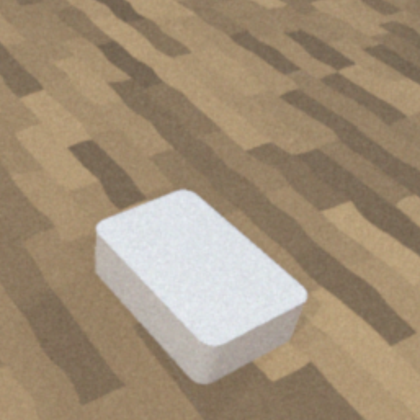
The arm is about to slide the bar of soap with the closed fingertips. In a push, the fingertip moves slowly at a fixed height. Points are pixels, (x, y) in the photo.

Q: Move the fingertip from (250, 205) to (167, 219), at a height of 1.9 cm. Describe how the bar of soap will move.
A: It slides, and turns counterclockwise by about 25° (seen from above).
